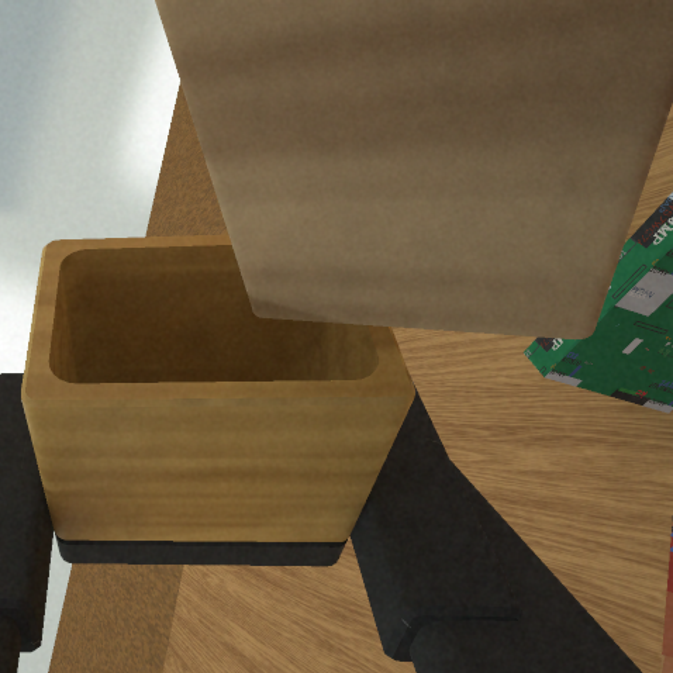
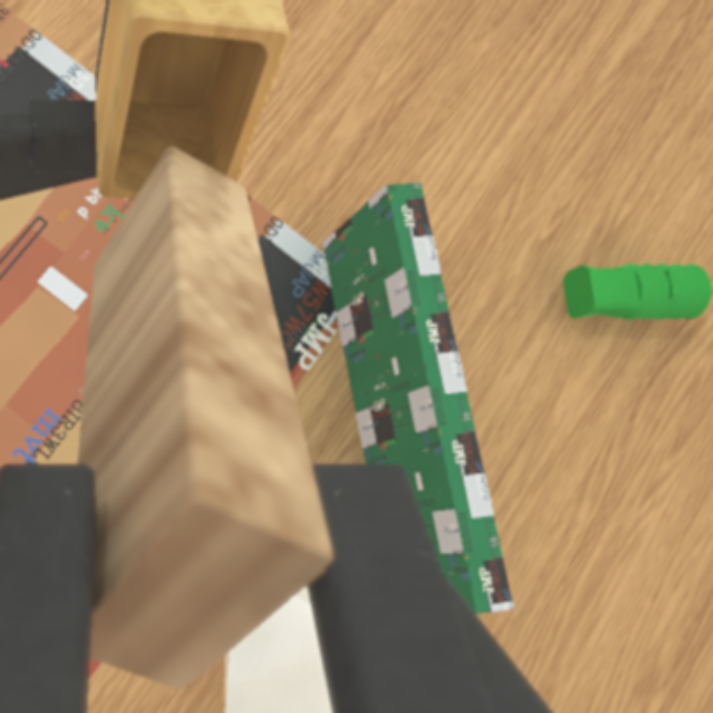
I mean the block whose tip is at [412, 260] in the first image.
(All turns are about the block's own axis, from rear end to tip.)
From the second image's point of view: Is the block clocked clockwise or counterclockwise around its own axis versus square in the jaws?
Clockwise

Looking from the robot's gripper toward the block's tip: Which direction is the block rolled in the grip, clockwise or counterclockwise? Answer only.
Clockwise
